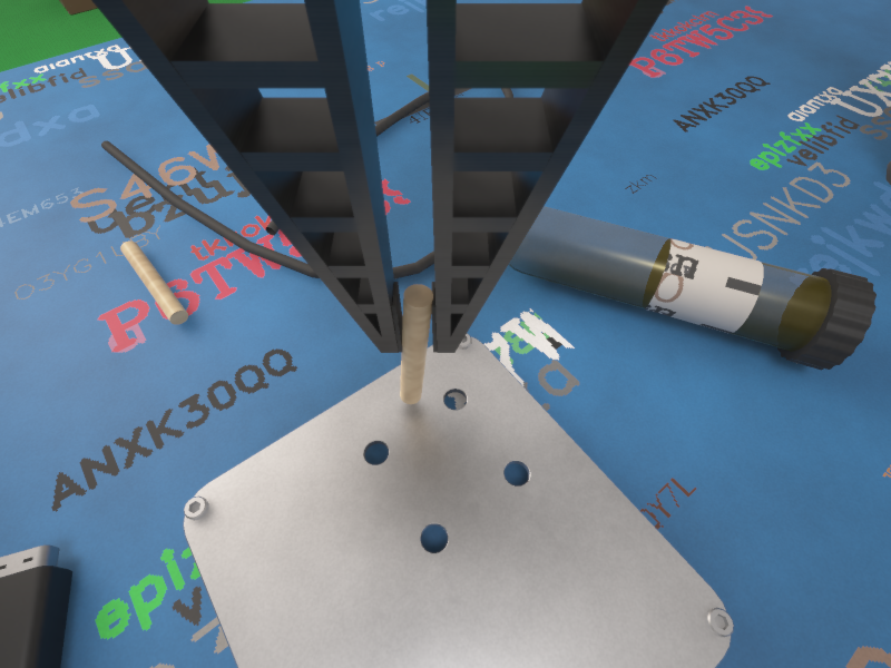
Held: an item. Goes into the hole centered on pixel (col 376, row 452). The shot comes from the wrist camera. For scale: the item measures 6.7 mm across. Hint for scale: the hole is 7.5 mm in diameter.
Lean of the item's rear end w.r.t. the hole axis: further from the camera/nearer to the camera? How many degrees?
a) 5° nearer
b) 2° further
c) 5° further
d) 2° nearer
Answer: d
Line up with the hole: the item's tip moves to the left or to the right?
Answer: left
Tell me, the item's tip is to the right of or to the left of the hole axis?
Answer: right
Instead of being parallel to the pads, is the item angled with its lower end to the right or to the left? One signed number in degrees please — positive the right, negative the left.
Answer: -6
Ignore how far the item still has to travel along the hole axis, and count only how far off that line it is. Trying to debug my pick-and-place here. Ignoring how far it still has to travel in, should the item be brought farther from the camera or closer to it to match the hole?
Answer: Closer
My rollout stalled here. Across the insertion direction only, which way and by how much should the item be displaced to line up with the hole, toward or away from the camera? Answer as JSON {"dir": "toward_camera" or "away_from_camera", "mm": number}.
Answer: {"dir": "toward_camera", "mm": 13.1}
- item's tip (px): (410,394)
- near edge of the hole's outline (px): (378,464)
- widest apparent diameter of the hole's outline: 26 px
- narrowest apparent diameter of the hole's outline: 23 px
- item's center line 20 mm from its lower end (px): (413,361)
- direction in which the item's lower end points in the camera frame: [-0.10, 0.56, 0.82]
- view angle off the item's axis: 27°
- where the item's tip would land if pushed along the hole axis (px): (411,402)
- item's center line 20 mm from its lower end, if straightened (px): (406,361)
